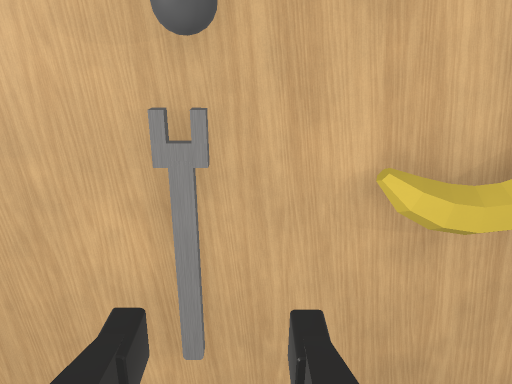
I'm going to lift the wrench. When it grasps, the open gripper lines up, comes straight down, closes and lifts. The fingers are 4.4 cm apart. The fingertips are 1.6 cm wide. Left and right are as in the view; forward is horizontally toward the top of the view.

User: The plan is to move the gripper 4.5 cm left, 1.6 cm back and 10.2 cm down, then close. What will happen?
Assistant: The fingers miss it, and close on air.

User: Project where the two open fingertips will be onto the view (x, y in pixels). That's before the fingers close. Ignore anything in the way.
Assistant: (116, 233) and (194, 234)

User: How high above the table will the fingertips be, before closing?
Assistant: 1.1 cm

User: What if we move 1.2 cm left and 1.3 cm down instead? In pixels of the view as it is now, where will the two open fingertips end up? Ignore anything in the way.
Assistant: (122, 307) and (251, 309)

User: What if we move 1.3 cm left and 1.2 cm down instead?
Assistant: (118, 309) and (247, 310)

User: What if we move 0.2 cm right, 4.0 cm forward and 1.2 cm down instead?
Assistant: (151, 199) and (295, 201)
